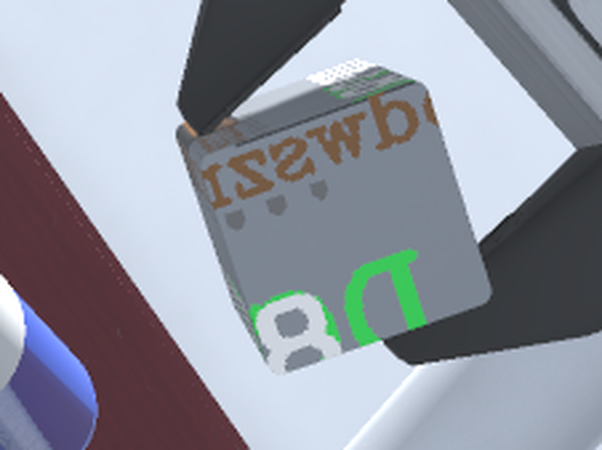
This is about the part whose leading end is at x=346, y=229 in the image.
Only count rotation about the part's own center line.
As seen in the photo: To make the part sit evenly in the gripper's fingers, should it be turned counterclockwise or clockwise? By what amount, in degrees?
counterclockwise, 23 degrees
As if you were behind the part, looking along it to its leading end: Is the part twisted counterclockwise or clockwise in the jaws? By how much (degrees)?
counterclockwise, 23 degrees
